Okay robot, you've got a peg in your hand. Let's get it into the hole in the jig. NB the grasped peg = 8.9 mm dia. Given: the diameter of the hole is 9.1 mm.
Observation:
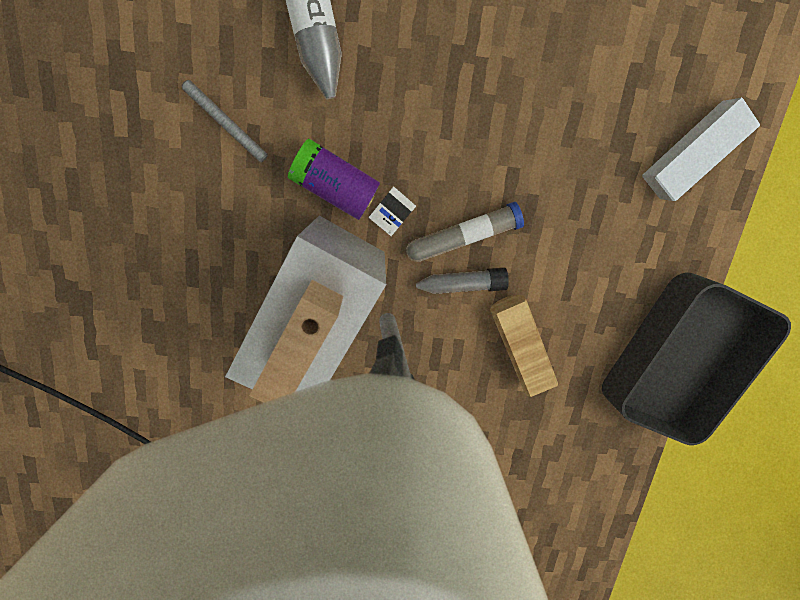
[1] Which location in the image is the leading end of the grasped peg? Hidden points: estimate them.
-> (387,319)
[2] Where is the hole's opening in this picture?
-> (309,327)
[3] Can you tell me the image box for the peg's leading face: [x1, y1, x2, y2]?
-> [381, 314, 393, 325]
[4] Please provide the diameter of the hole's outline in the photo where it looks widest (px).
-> 17 px
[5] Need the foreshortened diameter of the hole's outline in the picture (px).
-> 15 px
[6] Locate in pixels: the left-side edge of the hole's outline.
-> (301,325)
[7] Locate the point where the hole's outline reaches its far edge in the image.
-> (308,335)
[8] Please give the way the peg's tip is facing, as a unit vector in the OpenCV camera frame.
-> [-0.11, -0.34, 0.93]
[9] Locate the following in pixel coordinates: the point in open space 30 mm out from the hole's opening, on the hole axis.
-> (300,350)
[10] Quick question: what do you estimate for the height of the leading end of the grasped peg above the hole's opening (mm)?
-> 0.4 mm
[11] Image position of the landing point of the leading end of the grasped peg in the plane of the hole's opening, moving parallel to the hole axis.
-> (387,319)
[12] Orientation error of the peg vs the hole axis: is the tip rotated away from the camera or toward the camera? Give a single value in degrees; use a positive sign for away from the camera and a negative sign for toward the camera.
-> -1
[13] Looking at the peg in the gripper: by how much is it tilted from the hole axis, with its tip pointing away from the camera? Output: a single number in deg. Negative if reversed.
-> -1
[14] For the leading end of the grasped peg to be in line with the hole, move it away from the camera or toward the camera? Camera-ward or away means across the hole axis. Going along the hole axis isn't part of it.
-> Away
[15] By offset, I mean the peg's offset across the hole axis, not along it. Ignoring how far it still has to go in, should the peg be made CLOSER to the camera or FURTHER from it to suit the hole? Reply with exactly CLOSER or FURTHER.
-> FURTHER
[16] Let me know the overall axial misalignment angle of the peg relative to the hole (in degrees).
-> 4 degrees
